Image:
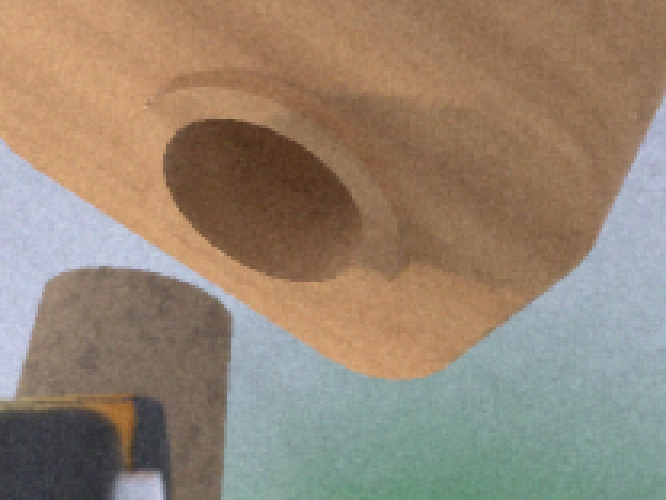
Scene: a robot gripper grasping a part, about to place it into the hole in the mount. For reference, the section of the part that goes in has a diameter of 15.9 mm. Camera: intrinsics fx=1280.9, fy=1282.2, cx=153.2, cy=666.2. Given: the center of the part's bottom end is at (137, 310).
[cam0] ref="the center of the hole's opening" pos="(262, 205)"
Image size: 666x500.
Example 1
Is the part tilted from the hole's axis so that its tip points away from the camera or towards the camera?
Towards
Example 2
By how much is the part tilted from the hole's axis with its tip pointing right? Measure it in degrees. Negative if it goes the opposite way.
-20
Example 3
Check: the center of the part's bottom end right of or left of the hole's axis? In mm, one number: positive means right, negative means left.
-4
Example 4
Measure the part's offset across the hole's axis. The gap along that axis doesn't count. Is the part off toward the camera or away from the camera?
away from the camera
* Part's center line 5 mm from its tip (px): (126, 376)
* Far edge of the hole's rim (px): (230, 257)
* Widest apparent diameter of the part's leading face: 191 px
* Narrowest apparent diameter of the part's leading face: 75 px
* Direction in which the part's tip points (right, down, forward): [0.15, -0.98, 0.12]
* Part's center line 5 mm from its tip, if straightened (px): (105, 365)
